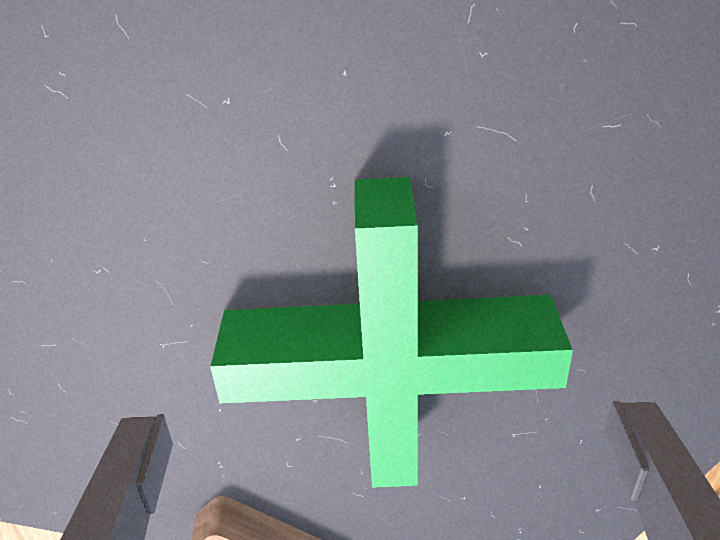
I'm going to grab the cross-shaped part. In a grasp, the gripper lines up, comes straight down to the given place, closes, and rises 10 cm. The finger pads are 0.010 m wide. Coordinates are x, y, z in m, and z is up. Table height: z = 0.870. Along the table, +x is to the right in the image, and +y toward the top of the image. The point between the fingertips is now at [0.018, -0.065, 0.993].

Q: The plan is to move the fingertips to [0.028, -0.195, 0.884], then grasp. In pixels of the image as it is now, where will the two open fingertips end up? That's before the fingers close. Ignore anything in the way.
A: [289, 431] and [490, 425]

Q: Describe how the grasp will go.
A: It's held firmly, and lifts cleanly.

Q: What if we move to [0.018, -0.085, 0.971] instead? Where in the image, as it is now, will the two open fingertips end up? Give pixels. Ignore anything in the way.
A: [201, 412] and [562, 401]

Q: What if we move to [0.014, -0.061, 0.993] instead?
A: [145, 416] and [591, 403]

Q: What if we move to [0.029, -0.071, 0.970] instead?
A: [238, 369] and [616, 357]

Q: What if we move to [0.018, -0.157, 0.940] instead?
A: [245, 482] and [504, 475]

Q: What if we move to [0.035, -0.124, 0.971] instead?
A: [276, 503] and [595, 494]

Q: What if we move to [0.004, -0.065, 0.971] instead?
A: [128, 355] and [515, 343]
